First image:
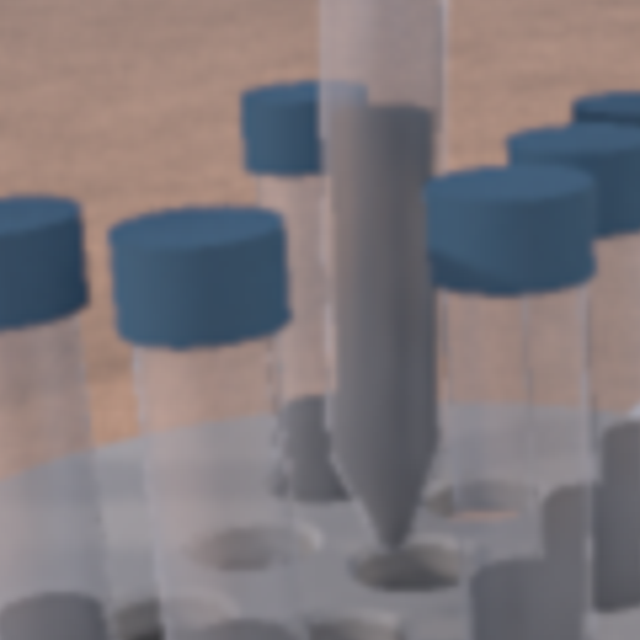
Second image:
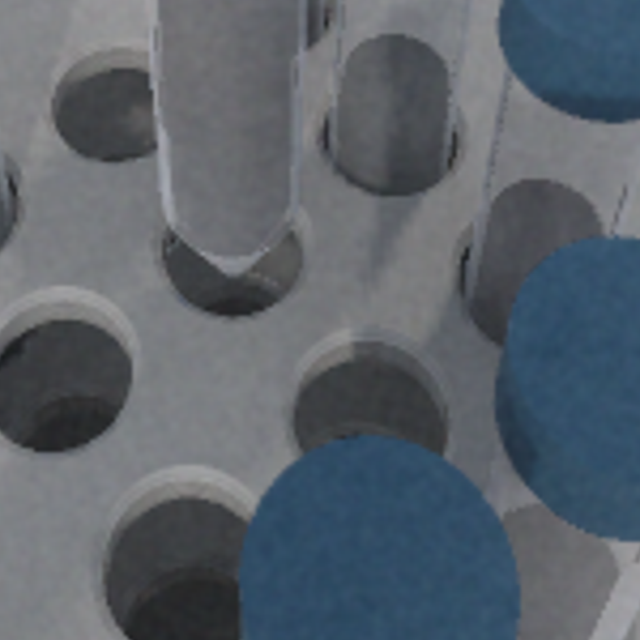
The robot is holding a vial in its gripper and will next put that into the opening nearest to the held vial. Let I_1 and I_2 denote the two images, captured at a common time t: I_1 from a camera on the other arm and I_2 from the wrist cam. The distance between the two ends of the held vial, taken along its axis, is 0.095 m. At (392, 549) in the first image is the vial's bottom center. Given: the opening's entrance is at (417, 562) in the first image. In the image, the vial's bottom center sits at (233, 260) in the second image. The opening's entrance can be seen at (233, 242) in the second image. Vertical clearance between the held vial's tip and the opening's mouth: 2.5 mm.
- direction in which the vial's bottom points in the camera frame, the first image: [-0.03, 0.97, 0.25]
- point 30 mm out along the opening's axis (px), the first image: (402, 325)
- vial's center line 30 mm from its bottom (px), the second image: (228, 87)
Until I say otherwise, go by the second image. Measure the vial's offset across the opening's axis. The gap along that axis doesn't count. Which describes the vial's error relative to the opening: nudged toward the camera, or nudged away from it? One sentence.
It's nudged toward the camera.
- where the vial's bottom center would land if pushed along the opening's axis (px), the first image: (393, 569)
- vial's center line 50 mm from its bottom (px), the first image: (382, 135)
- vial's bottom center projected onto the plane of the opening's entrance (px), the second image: (233, 271)
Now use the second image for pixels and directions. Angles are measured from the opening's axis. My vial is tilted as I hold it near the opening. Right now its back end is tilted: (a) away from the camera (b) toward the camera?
a
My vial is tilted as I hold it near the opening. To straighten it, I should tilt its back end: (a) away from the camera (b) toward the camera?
b
